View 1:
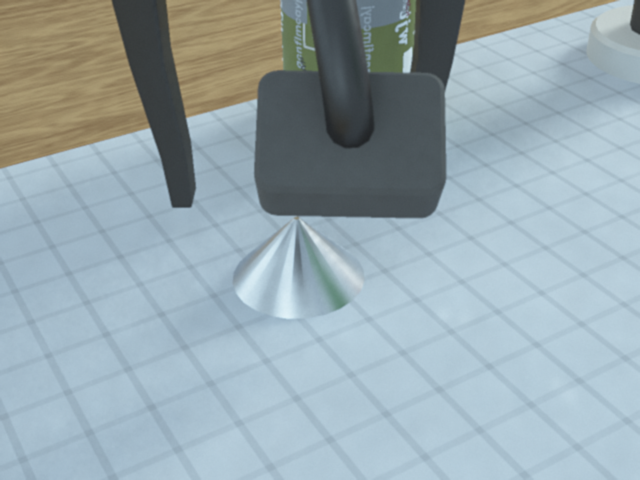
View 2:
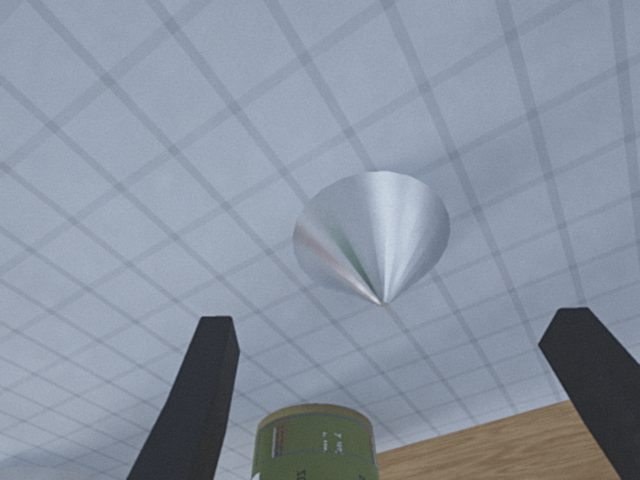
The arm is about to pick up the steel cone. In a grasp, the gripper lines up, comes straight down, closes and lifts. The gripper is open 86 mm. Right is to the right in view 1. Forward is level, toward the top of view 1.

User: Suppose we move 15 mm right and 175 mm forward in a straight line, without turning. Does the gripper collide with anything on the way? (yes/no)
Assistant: yes
